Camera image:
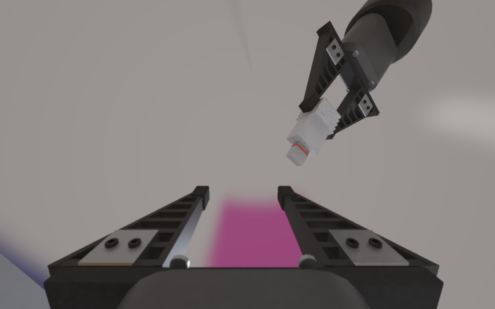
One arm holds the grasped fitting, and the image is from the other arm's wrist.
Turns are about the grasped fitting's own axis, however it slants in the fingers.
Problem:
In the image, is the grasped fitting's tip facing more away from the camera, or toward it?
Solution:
toward
